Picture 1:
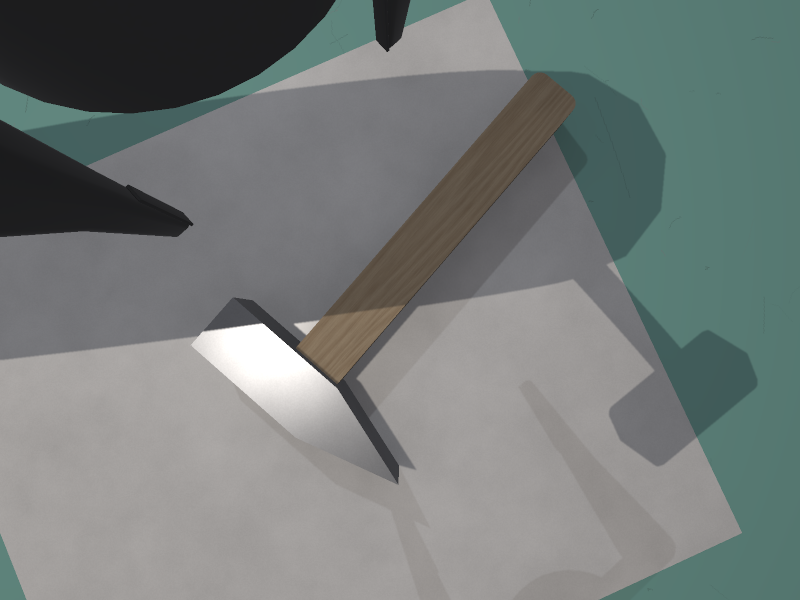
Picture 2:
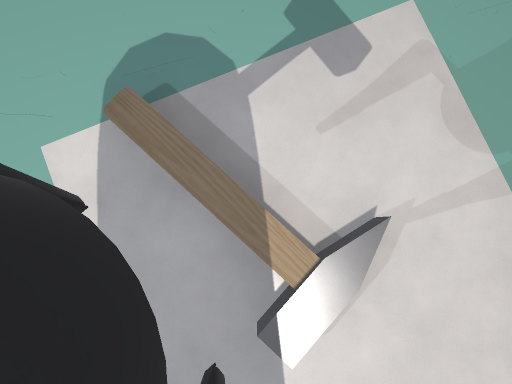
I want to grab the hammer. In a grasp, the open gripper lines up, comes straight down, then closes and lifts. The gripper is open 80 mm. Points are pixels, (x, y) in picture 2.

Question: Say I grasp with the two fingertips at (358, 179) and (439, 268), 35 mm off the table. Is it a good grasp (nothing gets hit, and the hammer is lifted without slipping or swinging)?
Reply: No.
